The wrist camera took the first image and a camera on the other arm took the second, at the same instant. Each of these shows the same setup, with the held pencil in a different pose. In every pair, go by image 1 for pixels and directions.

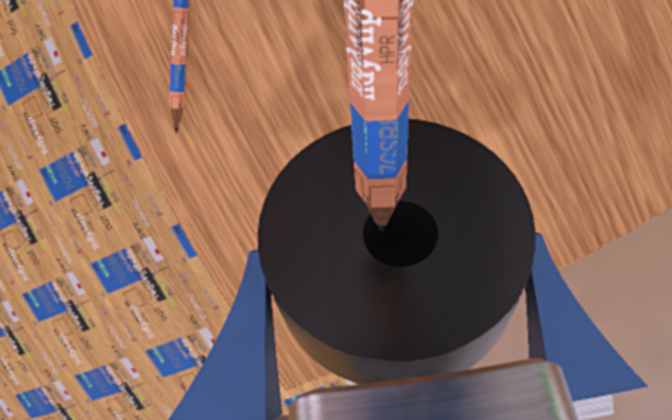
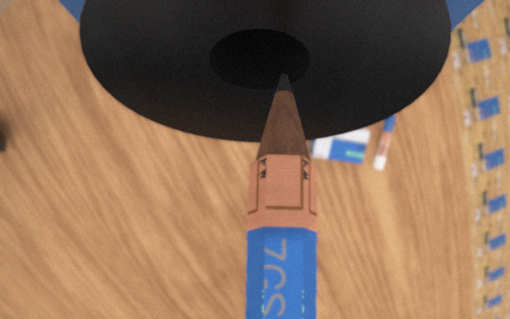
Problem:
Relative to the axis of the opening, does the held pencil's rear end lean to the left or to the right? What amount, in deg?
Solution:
1° right
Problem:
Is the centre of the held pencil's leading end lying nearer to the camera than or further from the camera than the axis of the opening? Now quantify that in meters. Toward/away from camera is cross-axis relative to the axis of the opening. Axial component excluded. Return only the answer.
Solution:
0.000 m
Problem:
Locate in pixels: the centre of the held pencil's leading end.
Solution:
(381, 228)
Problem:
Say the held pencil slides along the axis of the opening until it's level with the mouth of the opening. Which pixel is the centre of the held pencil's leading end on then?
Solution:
(382, 233)
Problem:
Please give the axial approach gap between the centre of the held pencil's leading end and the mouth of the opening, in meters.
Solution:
0.003

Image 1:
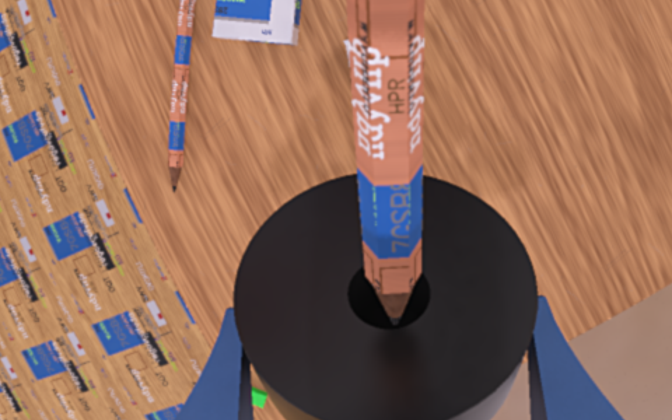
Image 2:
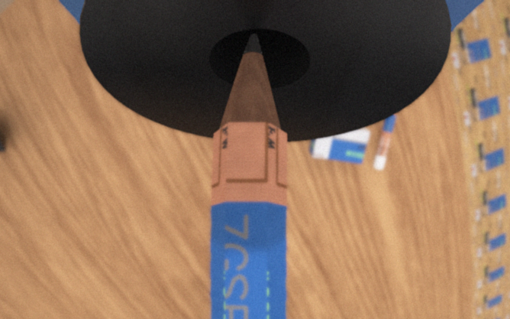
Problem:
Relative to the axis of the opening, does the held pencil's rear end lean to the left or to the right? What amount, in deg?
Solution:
0°
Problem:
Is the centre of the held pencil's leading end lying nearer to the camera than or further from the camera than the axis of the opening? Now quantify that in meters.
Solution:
0.008 m nearer
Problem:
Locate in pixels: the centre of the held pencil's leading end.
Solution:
(395, 322)
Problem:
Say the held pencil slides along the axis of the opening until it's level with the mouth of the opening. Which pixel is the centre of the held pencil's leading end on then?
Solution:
(395, 323)
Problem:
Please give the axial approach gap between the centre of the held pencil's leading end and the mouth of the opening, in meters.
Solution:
0.000

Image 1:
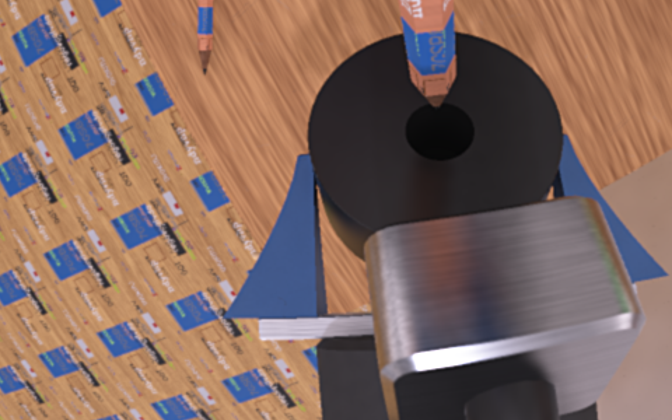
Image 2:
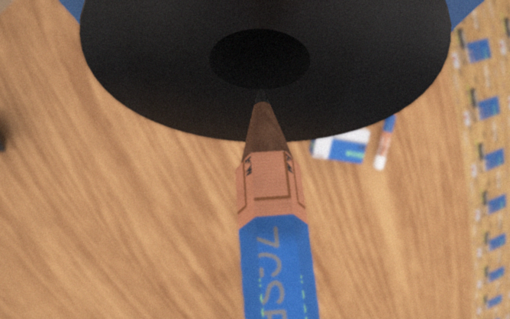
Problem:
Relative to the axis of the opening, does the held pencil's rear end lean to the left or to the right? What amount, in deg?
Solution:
3° left
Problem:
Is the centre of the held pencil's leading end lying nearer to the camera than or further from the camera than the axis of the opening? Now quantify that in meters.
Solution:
0.006 m further
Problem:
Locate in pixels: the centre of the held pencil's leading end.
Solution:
(436, 107)
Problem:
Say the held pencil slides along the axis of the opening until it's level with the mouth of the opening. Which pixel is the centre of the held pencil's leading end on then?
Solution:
(436, 113)
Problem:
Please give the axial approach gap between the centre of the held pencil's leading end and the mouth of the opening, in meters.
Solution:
0.003

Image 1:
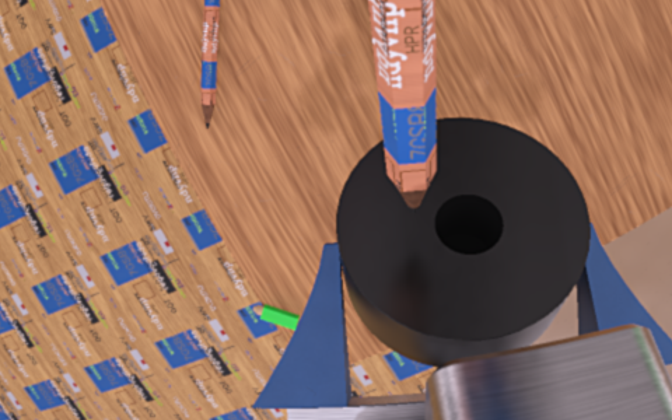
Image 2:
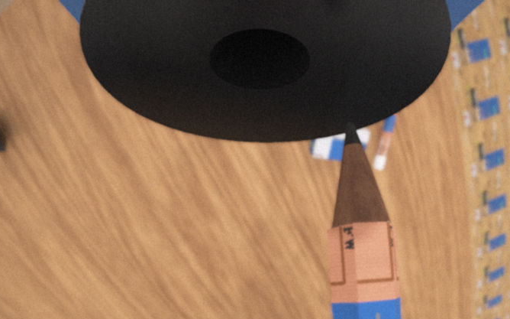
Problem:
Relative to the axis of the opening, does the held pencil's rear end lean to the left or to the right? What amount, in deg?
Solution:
3° left
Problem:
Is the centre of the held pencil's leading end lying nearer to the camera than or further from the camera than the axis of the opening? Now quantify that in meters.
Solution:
0.005 m nearer
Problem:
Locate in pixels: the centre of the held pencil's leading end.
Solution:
(414, 210)
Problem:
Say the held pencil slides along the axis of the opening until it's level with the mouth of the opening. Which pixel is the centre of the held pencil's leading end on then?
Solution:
(413, 235)
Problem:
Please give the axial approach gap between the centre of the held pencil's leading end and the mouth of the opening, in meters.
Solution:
0.013
